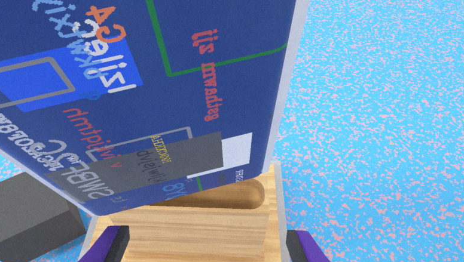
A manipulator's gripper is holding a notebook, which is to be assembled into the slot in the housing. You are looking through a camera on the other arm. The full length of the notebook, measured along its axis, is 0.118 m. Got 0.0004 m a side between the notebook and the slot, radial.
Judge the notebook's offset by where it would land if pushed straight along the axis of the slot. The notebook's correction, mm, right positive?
3 mm
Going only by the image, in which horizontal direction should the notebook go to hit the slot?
Rightward
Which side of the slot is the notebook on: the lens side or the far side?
the lens side
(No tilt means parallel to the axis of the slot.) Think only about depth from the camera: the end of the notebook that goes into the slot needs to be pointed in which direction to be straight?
Toward the camera
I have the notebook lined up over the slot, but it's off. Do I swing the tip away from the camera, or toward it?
Toward the camera.
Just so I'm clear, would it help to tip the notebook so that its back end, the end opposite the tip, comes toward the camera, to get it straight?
No
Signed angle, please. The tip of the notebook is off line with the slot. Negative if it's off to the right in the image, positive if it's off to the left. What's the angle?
-4°
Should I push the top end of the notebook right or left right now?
Right
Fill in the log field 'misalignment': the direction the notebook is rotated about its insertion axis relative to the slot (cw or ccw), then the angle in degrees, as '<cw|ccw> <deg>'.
ccw 17
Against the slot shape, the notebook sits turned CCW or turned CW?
CCW
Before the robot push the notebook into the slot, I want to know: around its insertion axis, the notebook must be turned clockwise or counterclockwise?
Clockwise
